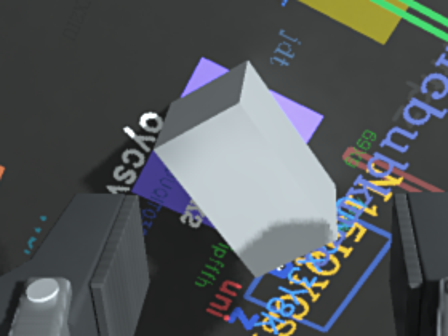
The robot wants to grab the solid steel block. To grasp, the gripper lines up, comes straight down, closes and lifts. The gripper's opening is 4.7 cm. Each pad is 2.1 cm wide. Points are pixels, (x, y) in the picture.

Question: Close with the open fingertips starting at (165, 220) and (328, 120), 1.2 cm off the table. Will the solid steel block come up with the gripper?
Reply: Yes
